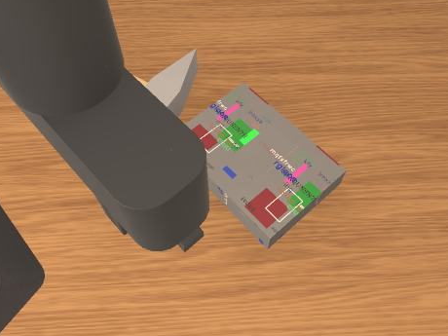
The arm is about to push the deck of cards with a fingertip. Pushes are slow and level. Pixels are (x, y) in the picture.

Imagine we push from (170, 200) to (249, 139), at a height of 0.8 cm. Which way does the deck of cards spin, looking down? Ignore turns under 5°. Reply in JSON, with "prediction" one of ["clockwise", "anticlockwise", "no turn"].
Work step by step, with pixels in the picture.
In the picture, it goes mostly right.
The center of mass is at (254, 160).
The push's line passes above the center of mass.
Pushing right, above the center of mass, turns it clockwise.
Answer: {"prediction": "clockwise"}
